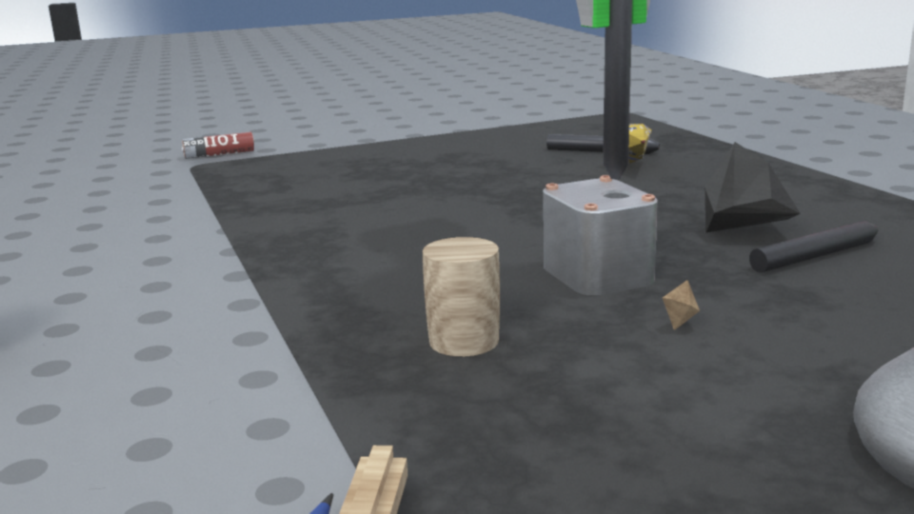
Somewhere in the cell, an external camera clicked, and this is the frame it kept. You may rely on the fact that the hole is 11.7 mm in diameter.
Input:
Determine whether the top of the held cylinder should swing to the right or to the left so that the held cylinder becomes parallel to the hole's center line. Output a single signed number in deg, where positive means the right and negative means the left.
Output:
0

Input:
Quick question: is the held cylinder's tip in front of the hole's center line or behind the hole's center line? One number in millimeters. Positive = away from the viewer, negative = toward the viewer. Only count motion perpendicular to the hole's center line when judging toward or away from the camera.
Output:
-4.1
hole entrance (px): (616, 194)
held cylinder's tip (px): (615, 178)
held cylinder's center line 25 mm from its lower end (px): (616, 122)
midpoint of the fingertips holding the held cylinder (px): (613, 24)
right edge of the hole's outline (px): (629, 194)
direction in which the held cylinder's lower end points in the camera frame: [0.04, 0.94, 0.34]
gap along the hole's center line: 8.5 mm
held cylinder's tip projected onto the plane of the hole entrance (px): (615, 196)
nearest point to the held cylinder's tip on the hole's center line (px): (616, 175)
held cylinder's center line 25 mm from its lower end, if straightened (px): (616, 122)
